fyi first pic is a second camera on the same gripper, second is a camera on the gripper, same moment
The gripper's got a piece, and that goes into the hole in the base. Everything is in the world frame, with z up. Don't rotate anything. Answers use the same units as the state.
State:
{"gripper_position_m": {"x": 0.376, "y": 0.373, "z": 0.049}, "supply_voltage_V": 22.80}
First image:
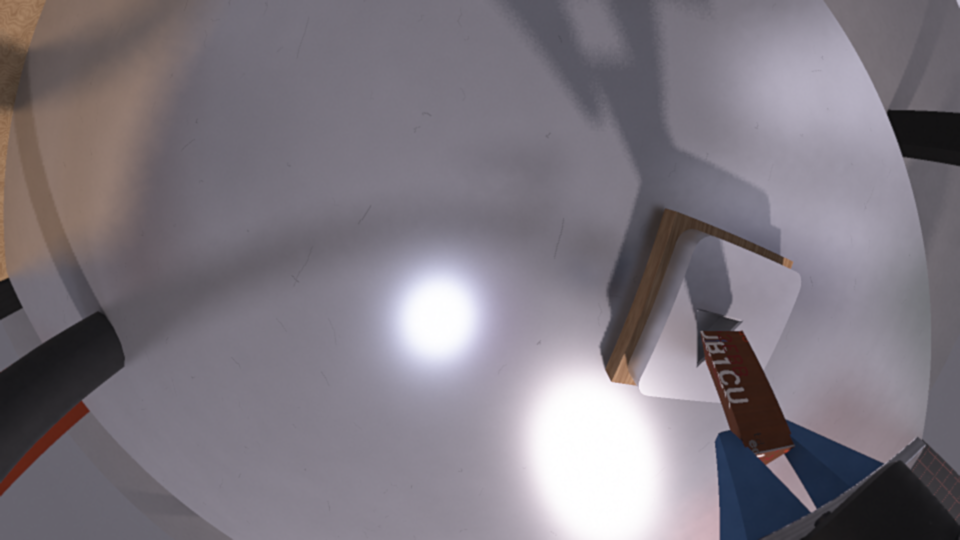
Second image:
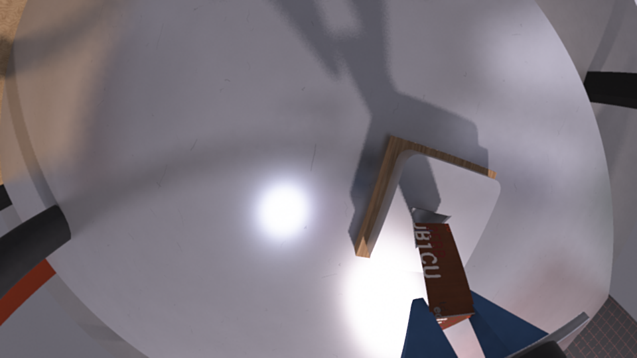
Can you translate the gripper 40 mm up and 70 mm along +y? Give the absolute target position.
{"x": 0.376, "y": 0.443, "z": 0.089}
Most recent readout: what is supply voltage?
22.80 V
